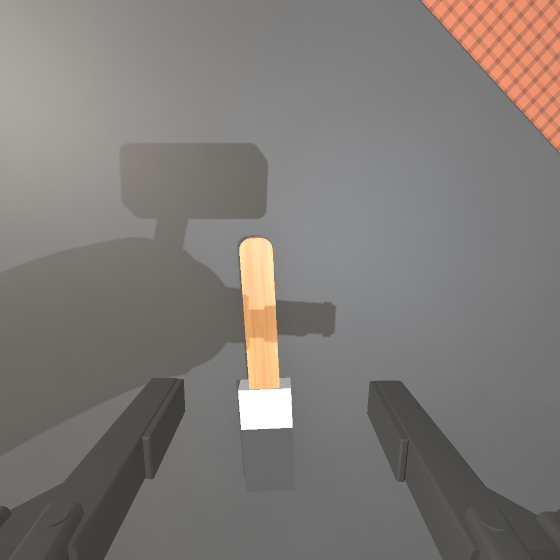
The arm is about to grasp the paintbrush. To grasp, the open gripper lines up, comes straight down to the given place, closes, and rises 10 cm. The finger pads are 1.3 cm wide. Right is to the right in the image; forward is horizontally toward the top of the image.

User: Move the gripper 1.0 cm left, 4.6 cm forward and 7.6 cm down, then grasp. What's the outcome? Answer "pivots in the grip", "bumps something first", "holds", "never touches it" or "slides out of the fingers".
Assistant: holds

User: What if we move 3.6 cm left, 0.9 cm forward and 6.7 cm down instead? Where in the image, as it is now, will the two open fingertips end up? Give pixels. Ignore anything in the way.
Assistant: (151, 314) and (271, 316)

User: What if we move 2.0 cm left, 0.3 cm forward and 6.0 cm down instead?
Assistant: (179, 328) and (302, 329)

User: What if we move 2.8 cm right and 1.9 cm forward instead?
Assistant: (262, 345) and (451, 347)

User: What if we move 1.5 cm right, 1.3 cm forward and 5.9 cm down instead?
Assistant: (243, 311) and (368, 313)

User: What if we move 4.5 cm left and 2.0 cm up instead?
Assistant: (16, 431) and (236, 433)

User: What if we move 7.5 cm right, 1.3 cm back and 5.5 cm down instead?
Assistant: (356, 362) and (480, 363)

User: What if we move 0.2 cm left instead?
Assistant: (179, 394) and (362, 397)
